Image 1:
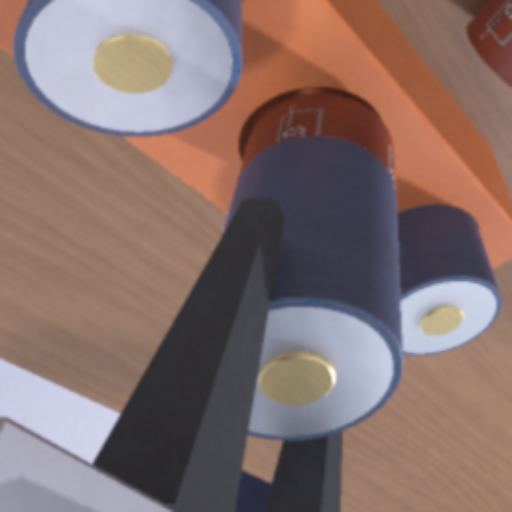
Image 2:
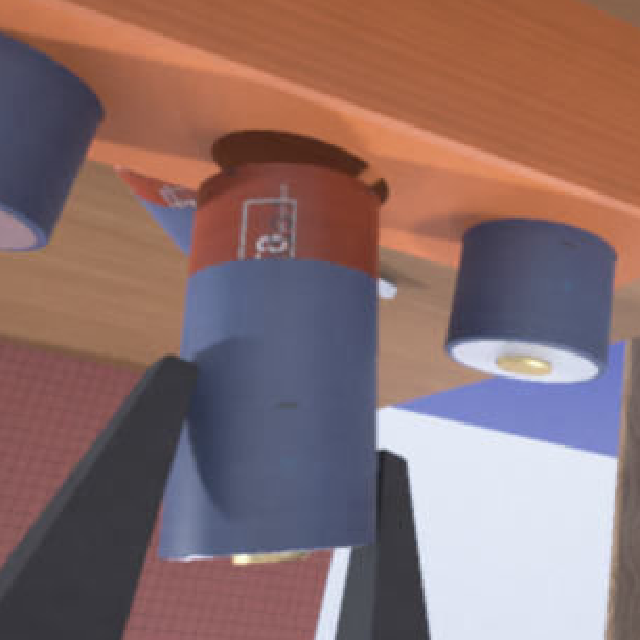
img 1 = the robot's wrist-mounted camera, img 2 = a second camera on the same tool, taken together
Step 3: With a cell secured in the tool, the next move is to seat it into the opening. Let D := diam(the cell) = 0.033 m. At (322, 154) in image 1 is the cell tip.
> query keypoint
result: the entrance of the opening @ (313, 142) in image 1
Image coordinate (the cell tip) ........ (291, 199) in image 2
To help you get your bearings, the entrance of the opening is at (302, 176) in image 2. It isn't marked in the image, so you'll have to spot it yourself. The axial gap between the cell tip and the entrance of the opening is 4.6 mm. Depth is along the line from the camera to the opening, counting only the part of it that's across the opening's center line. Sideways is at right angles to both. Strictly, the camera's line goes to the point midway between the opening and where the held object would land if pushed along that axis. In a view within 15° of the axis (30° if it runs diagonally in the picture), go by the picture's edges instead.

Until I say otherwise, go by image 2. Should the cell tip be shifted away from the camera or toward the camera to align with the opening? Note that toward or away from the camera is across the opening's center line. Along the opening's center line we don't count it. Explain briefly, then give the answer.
Image 2: tip at (291, 199), opening at (302, 176)
Image 1: tip at (322, 154), opening at (313, 142)
Let g be the gap along the axis, d the offset away from image 2's camera, and s the offset to the right in image 2
s ≈ -0.7 mm
In image 2 it looks 4.8 mm out along the axis: 0.91 g + 0.41 d = 4.8
In image 1 it looks 1.6 mm across the axis (right is positive): 0.81 d - 0.59 s = 1.6
Solving: g = 4.6 mm, d = 1.5 mm
Final answer: toward
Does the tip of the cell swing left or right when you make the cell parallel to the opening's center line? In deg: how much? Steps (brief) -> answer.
Tip at (291, 199)
50 mm back along its center line: (275, 478)
If it were straight, that would be at (211, 474)
The difference has a component of 62.9 px right
At about 6.35 px/mm, that's 62.9 / 6.35 = 9.9 mm
Its tail end leans asin(9.9 / 50) = 11° that way, so its tip points left
Final answer: right, 11°
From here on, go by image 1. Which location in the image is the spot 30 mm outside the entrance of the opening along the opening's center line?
(324, 240)
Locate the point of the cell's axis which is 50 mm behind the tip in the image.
(303, 321)
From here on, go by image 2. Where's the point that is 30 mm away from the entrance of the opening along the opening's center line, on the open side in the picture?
(258, 327)
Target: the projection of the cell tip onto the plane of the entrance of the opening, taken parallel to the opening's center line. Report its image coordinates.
(297, 177)
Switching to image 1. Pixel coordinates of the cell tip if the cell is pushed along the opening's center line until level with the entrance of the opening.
(320, 141)
